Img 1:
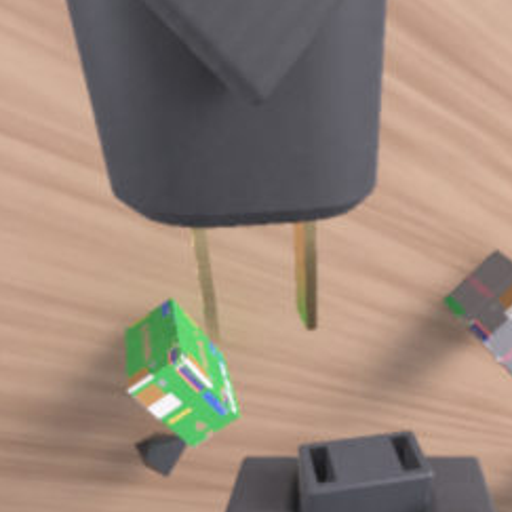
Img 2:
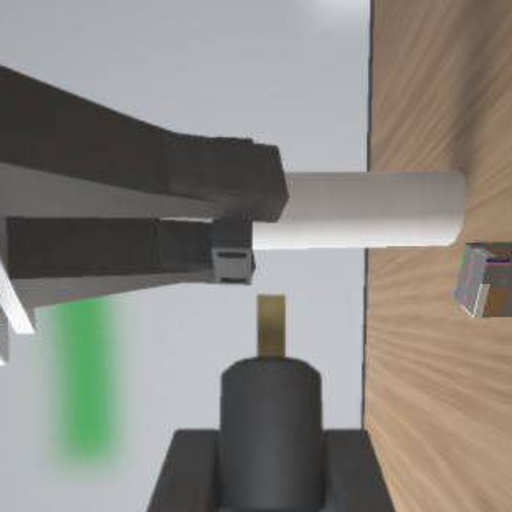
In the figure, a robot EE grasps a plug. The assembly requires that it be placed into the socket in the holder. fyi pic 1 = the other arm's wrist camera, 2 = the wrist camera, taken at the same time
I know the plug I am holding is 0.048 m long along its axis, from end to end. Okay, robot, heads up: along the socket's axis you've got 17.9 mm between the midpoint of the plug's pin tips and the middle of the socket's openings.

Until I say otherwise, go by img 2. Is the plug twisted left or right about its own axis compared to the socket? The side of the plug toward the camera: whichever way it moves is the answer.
left
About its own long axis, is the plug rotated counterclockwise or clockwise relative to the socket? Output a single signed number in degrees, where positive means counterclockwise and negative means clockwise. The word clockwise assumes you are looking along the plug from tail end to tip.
3
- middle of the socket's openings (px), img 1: x=364, y=458
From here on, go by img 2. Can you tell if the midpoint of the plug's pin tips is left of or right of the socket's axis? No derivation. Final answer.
right
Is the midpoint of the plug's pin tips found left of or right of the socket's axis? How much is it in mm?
right, 9.8 mm
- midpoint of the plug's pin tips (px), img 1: x=260, y=326
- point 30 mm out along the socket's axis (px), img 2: x=230, y=372
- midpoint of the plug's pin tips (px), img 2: x=271, y=308
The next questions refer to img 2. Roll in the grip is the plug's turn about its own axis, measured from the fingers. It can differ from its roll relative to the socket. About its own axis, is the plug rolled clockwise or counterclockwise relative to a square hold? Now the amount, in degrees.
0 degrees
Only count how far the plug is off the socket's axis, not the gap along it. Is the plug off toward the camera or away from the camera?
toward the camera
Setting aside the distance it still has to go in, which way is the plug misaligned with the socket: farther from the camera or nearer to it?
Nearer
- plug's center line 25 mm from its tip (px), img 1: x=242, y=117
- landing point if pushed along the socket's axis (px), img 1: x=269, y=427
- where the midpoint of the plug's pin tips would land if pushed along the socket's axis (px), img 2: x=271, y=241
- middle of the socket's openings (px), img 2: x=233, y=268
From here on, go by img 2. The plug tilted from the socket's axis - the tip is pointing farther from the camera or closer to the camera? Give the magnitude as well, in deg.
0 degrees
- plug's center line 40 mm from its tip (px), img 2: x=271, y=478
